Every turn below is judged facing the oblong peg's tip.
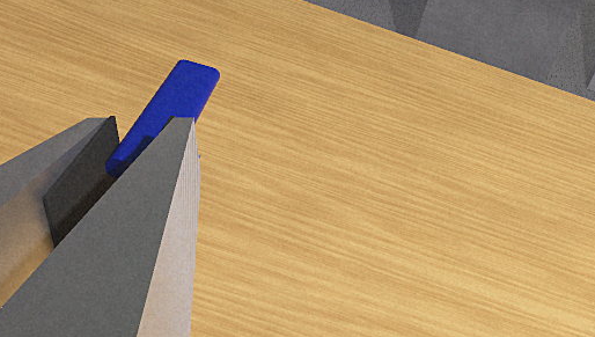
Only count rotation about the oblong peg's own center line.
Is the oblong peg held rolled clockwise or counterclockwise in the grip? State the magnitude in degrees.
17.3° counterclockwise
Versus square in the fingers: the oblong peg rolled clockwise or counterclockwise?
Counterclockwise
